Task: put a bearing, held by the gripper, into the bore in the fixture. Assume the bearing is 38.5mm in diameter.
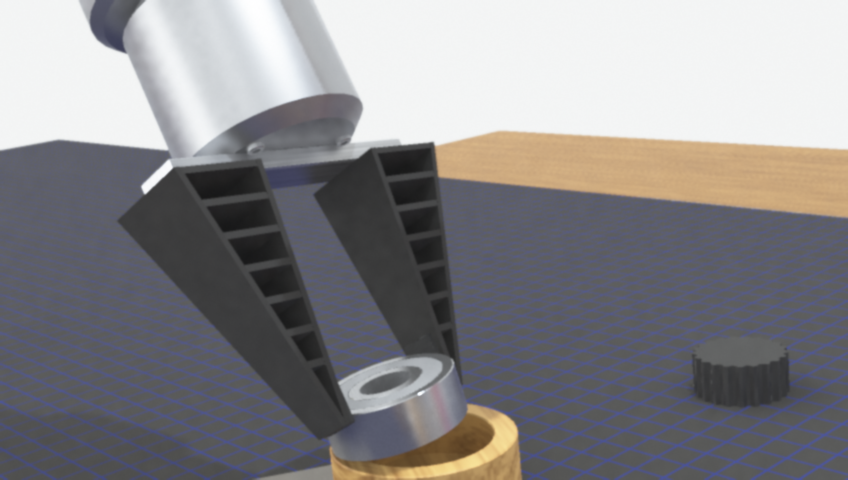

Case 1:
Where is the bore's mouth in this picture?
[423, 437]
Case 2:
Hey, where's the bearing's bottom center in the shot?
[399, 426]
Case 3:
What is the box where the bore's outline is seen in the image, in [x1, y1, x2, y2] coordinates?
[353, 410, 493, 466]
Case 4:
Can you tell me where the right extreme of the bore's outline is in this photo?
[493, 429]
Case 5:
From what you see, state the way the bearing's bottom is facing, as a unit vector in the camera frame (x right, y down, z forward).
[0.30, 0.93, 0.21]
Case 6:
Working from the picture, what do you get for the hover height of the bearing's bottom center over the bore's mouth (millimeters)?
4.3
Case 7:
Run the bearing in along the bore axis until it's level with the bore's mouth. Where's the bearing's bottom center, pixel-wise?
[401, 441]
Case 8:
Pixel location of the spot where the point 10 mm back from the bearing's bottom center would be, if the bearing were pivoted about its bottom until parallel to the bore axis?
[396, 392]
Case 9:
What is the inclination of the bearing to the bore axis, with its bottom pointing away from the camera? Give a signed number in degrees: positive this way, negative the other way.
-1
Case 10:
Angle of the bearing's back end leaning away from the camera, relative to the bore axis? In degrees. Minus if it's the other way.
1
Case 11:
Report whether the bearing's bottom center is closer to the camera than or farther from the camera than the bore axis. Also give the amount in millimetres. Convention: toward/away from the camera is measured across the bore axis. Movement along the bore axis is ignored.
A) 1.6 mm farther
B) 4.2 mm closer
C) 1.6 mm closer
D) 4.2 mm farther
C
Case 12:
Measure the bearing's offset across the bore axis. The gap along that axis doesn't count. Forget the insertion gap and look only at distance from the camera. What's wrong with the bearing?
Too close to the camera.
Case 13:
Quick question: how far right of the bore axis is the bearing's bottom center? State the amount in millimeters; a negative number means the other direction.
-6.0
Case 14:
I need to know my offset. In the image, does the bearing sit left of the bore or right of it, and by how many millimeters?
Left of it, 6.0 mm
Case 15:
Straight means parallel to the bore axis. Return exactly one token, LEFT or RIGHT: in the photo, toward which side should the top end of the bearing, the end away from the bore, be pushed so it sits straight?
RIGHT
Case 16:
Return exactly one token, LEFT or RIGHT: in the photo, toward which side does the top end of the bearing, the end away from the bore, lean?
LEFT
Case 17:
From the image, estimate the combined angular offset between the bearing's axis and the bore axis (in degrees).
12
